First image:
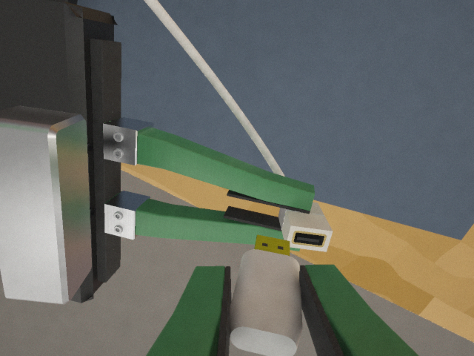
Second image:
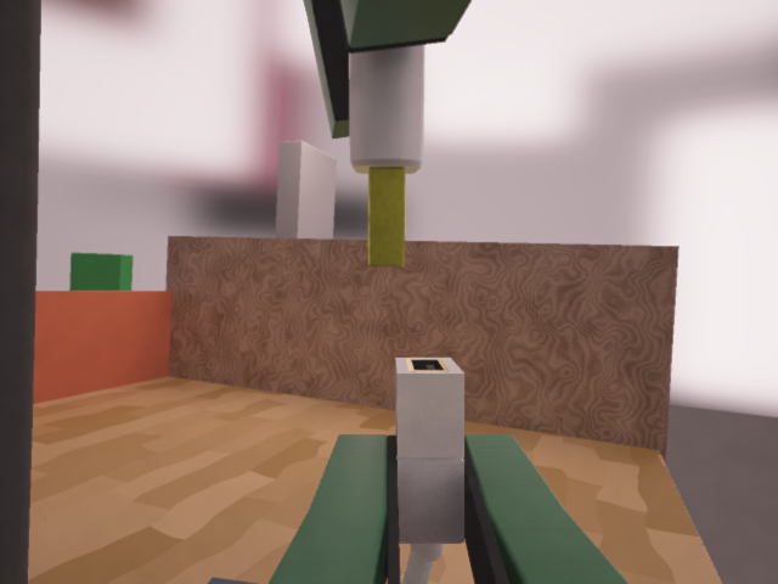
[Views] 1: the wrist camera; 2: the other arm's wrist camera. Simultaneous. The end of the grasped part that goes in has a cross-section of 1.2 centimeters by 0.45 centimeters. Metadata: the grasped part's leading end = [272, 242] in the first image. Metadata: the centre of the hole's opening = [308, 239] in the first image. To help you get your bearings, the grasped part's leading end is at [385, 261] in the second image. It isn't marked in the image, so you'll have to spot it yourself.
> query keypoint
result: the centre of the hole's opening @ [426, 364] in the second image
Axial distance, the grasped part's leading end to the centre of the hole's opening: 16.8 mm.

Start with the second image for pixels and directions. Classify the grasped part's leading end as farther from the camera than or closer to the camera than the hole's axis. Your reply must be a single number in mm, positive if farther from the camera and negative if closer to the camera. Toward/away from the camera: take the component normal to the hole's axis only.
-19.0
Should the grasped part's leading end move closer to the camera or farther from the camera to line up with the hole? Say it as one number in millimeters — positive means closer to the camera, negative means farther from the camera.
-19.0
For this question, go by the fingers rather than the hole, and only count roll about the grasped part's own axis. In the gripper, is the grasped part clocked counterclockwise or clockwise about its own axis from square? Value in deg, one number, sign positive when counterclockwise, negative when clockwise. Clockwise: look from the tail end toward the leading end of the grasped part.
-8
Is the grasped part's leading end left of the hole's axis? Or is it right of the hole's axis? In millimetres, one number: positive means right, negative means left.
-6.2
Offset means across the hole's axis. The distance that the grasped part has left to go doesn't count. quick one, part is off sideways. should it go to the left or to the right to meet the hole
to the right
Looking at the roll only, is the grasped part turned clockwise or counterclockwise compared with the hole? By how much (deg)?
Counterclockwise, 1 degree
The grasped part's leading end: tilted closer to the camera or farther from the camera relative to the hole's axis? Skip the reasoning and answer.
Farther
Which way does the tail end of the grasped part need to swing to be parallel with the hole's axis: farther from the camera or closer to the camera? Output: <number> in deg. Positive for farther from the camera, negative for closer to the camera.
9
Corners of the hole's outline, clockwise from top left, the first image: [295, 232], [324, 236], [321, 245], [293, 242]
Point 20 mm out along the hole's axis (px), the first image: [320, 270]
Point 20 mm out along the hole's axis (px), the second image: [426, 248]
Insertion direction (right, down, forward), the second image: [0.00, 1.00, 0.01]
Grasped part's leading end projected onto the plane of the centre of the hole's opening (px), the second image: [385, 386]
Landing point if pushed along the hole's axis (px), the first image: [268, 219]
